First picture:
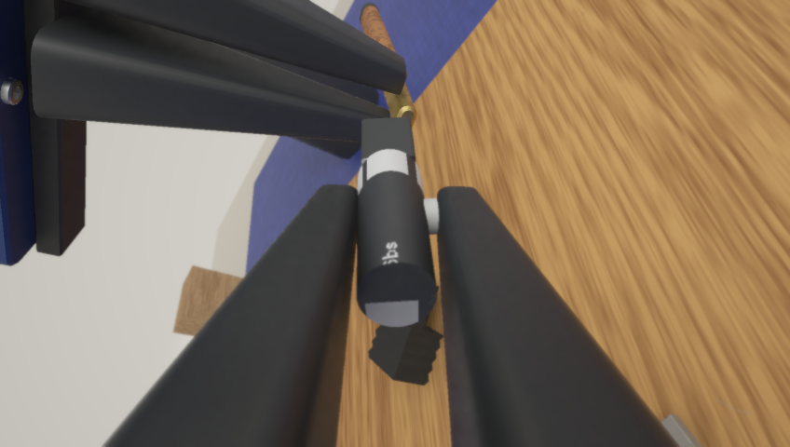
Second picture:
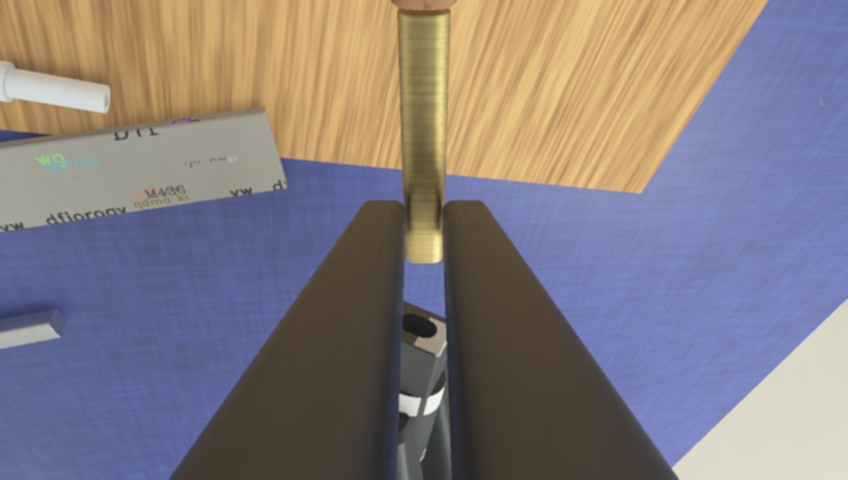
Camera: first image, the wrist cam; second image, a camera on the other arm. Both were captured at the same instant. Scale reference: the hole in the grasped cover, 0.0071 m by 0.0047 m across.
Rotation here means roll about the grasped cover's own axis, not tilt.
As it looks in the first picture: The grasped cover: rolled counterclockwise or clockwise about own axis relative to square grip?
counterclockwise

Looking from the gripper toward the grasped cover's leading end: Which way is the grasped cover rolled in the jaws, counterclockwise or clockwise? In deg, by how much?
2.3° counterclockwise

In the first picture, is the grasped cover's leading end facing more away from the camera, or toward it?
away
